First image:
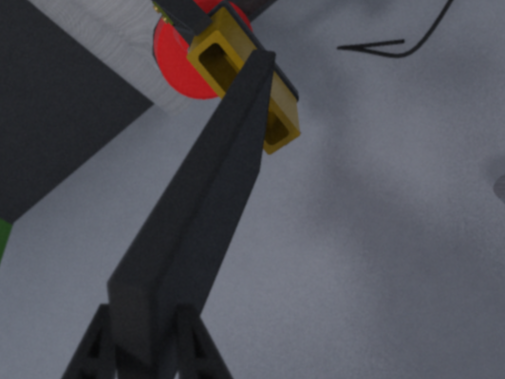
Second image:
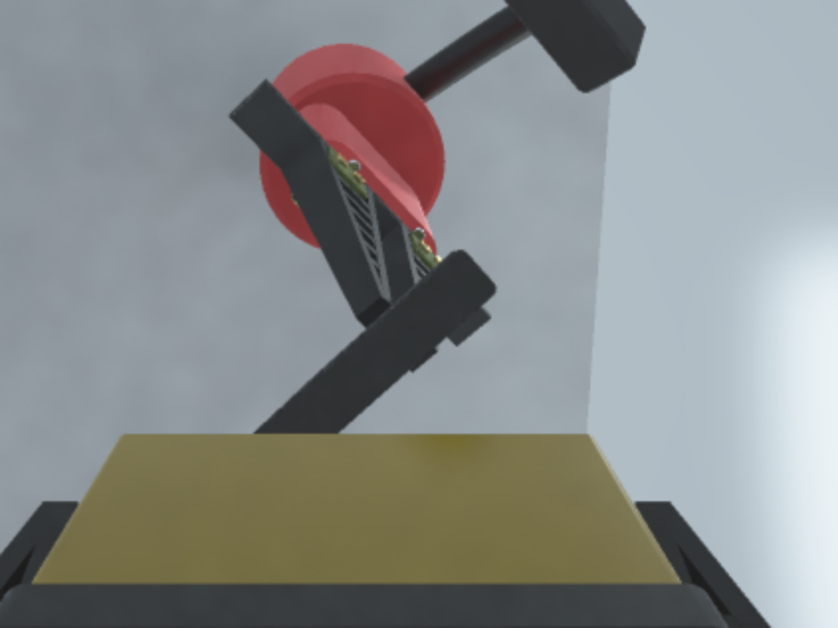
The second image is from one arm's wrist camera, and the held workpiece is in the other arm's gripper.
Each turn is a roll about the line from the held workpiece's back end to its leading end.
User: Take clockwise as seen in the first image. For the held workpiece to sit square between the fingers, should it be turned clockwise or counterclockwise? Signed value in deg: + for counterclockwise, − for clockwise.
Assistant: -2
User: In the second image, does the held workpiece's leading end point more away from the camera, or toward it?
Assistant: toward
